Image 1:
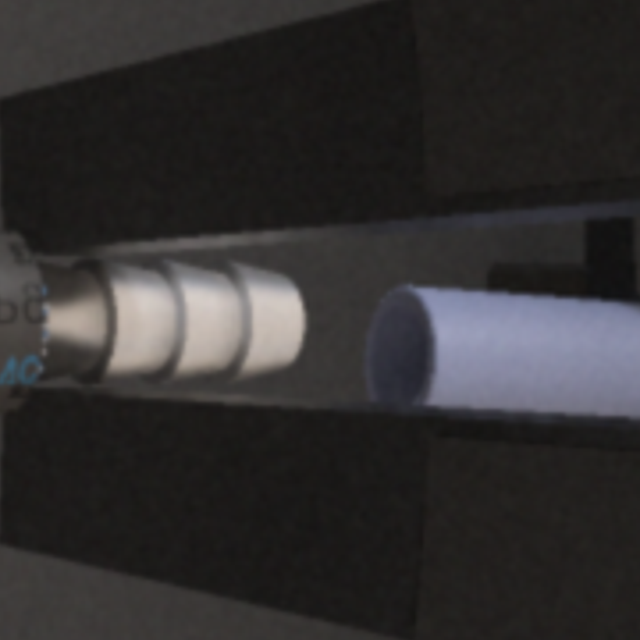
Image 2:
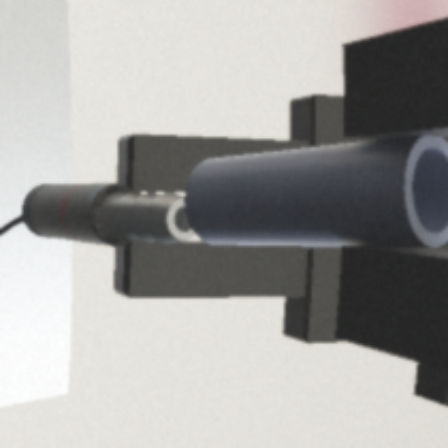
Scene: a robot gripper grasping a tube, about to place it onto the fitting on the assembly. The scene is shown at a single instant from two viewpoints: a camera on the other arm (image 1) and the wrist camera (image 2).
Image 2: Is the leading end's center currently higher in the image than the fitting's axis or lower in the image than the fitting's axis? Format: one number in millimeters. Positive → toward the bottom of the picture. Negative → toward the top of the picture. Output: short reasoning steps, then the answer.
Leading end at (214, 201), fitting at (185, 218)
Gap along the axis ≈ 24.9 mm
Pushed straight on, it lands at (146, 200)
Its miss has a component of 17.2 px toward the top of the picture
Scale that way ≈ 5.08 px/mm
Offset = 17.2 / 5.08 = 3.4 mm
Answer: -3.4
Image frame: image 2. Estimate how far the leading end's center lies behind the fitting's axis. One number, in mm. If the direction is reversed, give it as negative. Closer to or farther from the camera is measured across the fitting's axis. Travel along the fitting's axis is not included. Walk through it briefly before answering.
Image 2: leading end at (214, 201), fitting at (185, 218)
Image 1: leading end at (398, 358), fitting at (276, 321)
Let g be the gap along the axis, d the offset away from image 2's camera, and s the offset downward in image 2
s ≈ -3.4 mm
In image 2 it looks 5.0 mm out along the axis: 0.52 g + 0.85 d + 0.02 s = 5.0
In image 1 it looks 13.9 mm out along the axis: 0.79 g + 0.62 d - 0.02 s = 13.9
Solving: g = 24.7 mm, d = -9.1 mm
Answer: -9.1
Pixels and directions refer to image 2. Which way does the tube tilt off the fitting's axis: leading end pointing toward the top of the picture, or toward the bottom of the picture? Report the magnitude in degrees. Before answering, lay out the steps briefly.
Leading end at (214, 201)
30 mm back along its center line: (345, 195)
If it were straight, that would be at (325, 203)
The difference has a component of 9.5 px toward the top of the picture
At about 7.15 px/mm, that's 9.5 / 7.15 = 1.3 mm
Its tail end leans asin(1.3 / 30) = 2° that way, so its leading end points toward the bottom of the picture
Answer: 2 degrees down
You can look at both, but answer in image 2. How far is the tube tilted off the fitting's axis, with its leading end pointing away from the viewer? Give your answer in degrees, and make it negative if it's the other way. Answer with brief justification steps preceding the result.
Leading end at (214, 201)
30 mm back along its center line: (345, 195)
If it were straight, that would be at (325, 203)
The difference has a component of 21.0 px away from the viewer
At about 5.01 px/mm, that's 21.0 / 5.01 = 4.2 mm
Its tail end leans asin(4.2 / 30) = 8° that way, so its leading end points toward the viewer
Answer: -8
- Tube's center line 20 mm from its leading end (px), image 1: (531, 365)
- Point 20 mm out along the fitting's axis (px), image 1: (423, 322)
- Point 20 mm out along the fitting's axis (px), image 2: (240, 222)
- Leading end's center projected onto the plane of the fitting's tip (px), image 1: (222, 360)
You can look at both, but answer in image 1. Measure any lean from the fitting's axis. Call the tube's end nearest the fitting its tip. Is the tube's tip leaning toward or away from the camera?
It's leaning away from the camera.
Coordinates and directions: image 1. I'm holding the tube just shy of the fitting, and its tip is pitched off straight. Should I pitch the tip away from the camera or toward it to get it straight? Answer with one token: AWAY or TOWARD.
TOWARD
